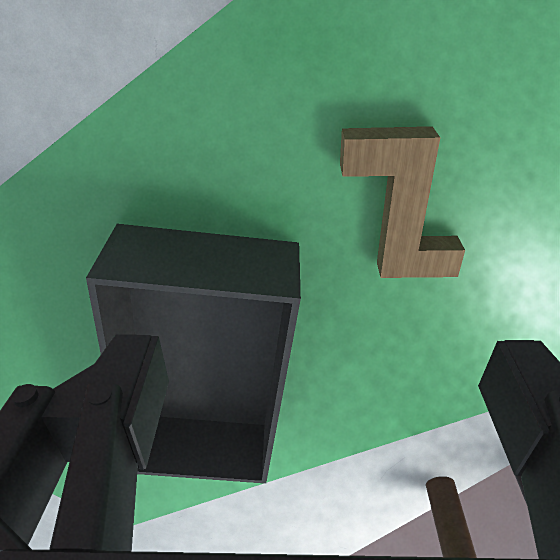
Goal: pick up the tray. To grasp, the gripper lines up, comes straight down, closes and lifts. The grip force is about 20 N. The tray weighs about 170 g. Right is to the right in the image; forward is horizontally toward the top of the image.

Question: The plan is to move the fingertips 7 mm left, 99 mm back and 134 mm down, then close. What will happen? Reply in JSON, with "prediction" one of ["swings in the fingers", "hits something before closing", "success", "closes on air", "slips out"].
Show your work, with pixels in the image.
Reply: Open fingertips: [226, 302] and [355, 304]
Their height above the table: 27 mm
Way in: clear.
The fingers overlap it by 26 mm from their tips.
Width at the pads: 5 mm
Once gripped, the pads press on it head-on.
Weight: about 170 g
Center of mass: [203, 362], 88 mm horizontally from the middle of where it's gripped
The pads can hold that.
Answer: {"prediction": "success"}

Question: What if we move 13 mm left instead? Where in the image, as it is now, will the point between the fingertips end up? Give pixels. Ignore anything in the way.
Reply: [272, 360]

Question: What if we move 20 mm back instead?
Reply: [320, 410]

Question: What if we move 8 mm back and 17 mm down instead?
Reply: [319, 335]

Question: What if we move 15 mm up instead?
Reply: [329, 414]

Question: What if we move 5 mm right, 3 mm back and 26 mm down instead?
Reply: [336, 301]

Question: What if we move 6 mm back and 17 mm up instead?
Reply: [328, 437]

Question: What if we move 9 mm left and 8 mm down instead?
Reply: [287, 337]
